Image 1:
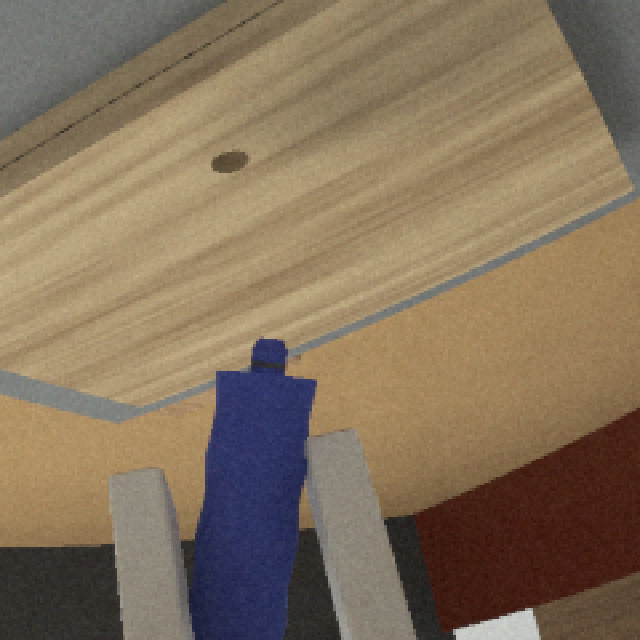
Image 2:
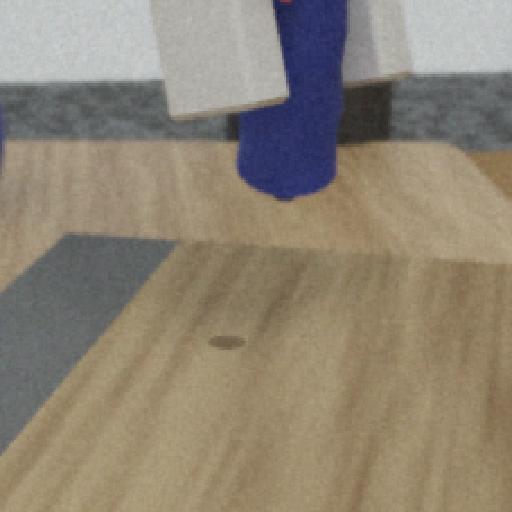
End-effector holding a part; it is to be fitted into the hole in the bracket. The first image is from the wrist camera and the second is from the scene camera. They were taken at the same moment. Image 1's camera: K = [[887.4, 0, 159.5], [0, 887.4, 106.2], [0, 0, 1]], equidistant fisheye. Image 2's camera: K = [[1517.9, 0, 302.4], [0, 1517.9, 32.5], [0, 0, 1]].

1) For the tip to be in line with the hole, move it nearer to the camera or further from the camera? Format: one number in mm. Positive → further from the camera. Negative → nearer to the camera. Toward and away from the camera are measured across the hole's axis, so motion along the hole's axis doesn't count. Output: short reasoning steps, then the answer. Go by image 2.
Image 2: tip at [284, 194], hole at [226, 342]
Image 1: tip at [271, 339], hole at [230, 162]
Let g be the gap along the axis, d the offset away from image 2's camera, and s the offset to the right in image 2
s ≈ 7.2 mm
In image 2 it looks 19.1 mm out along the axis: 0.94 g + 0.35 d - 0.01 s = 19.1
In image 1 it looks 0.0 mm across the axis (right is positive): 0.81 d + 0.59 s = 0.0
Solving: g = 22.3 mm, d = -5.2 mm
Final answer: +5.2

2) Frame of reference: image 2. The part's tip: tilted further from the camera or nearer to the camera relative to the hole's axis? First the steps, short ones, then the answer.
If it were straight, the part would be seen about 75° from end-on
It's seen about 51° from end-on
Its rear end leans 75 - 51 = 24° nearer to the camera, so its tip points further from the camera
Final answer: Further

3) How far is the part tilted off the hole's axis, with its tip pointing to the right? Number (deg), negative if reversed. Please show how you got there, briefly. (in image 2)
Tip at [284, 194]
20 mm back along its center line: [292, 67]
If it were straight, that would be at [289, 43]
The difference has a component of 2.2 px to the right
At about 7.91 px/mm, that's 2.2 / 7.91 = 0.3 mm
Its rear end leans asin(0.3 / 20) = 1° that way, so its tip points to the left
Final answer: -1
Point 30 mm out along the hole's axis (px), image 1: [278, 372]
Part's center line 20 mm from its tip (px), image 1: [252, 491]
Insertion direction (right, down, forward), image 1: [-0.15, -0.79, 0.60]
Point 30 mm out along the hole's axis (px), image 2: [232, 127]
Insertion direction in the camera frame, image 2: [-0.03, 0.99, 0.15]
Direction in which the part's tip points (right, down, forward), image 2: [-0.05, 0.84, 0.54]
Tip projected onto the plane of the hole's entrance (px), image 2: [280, 357]
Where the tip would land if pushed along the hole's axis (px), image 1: [238, 195]

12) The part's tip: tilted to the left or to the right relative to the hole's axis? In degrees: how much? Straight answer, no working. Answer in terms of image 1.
19° right

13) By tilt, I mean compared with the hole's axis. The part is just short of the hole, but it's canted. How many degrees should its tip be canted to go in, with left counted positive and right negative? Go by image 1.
+19°
